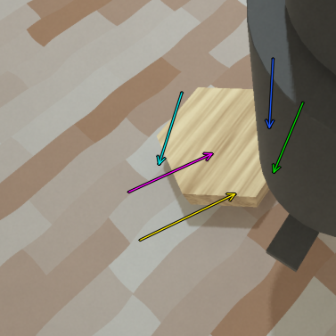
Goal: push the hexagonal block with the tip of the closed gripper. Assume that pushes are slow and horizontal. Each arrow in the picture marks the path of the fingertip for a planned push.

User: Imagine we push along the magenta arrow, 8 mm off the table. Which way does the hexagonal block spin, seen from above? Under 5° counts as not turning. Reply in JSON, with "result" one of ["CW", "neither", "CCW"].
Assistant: {"result": "neither"}

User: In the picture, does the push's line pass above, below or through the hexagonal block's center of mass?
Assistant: Through it

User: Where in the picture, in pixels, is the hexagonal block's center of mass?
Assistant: (227, 146)

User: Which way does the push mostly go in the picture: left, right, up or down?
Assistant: right

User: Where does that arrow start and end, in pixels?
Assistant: From (128, 192) to (211, 153)
